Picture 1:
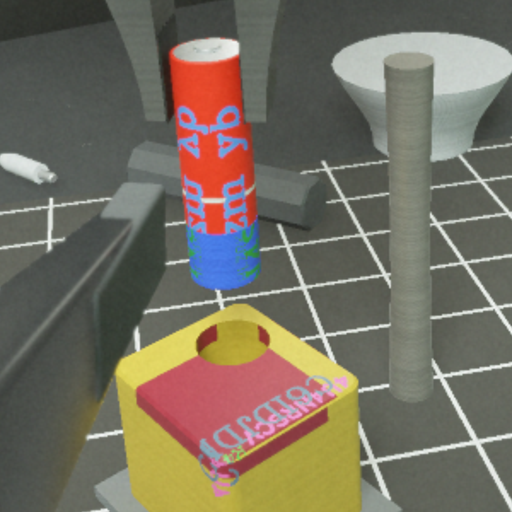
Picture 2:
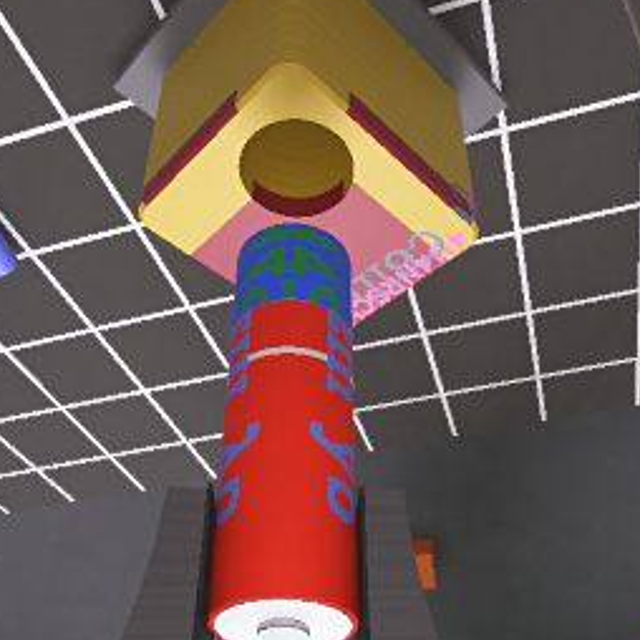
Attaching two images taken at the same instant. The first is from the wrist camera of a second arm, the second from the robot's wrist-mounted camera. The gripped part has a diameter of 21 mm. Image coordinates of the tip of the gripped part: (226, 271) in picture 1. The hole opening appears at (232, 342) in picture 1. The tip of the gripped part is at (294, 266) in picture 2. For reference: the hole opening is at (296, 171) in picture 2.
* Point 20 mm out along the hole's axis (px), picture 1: (228, 286)
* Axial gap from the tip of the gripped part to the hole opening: 26 mm
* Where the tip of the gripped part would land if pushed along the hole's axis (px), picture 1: (232, 344)
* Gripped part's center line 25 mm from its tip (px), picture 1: (219, 196)
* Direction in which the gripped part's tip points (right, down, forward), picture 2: [-0.01, -0.85, 0.53]
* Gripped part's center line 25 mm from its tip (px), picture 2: (291, 372)

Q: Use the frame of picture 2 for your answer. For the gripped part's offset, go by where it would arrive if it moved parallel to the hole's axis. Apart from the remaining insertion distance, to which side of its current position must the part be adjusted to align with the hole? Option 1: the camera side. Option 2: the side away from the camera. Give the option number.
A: 1

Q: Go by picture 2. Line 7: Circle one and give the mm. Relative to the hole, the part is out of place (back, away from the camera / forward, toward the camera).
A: Back, away from the camera, 1 mm
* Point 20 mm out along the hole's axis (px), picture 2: (294, 240)

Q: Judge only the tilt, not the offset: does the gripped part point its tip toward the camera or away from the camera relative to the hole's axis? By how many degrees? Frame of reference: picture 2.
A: 0°
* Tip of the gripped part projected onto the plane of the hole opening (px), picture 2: (296, 175)
